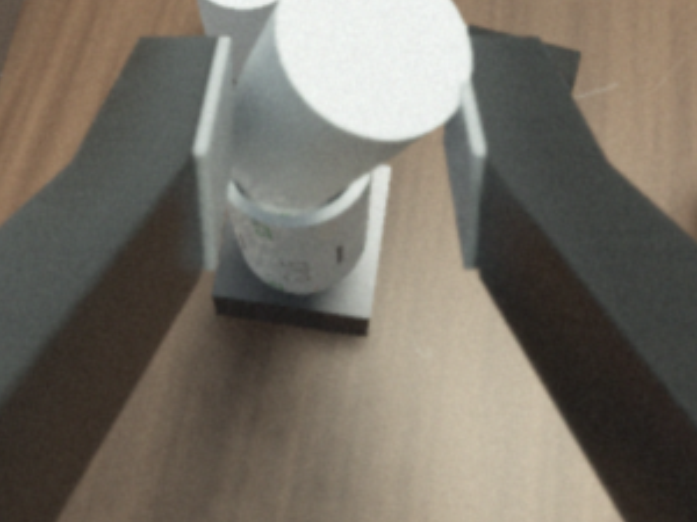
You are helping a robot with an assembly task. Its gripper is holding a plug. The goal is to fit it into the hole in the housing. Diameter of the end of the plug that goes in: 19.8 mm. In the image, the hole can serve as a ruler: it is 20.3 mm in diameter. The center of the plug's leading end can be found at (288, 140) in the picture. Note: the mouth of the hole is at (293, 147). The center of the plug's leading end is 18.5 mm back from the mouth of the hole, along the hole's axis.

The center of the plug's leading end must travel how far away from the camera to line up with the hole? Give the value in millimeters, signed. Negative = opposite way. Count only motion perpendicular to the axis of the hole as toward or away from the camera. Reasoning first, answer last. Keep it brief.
Leading end at (288, 140), hole at (293, 147)
Gap along the axis ≈ 18.5 mm
Pushed straight in, it lands at (294, 186)
Its miss has a component of 38.1 px closer to the camera
Scale that way ≈ 6.61 px/mm
Offset = 38.1 / 6.61 = 5.8 mm
=> 5.8

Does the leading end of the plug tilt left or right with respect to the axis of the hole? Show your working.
Leading end at (288, 140)
20 mm back along its center line: (343, 78)
If it were straight, that would be at (280, 75)
The difference has a component of 62.6 px right
At about 9.26 px/mm, that's 62.6 / 9.26 = 6.8 mm
Its back end leans asin(6.8 / 20) = 20° that way, so its leading end points left
=> left

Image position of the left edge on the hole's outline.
(223, 156)

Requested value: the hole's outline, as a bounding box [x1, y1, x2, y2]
[223, 83, 363, 215]

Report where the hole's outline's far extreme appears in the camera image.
(285, 84)

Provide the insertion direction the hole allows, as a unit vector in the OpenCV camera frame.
[0.00, 0.39, 0.92]

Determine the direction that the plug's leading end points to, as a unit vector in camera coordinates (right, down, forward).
[-0.34, 0.38, 0.86]

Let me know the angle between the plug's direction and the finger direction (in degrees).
56 degrees
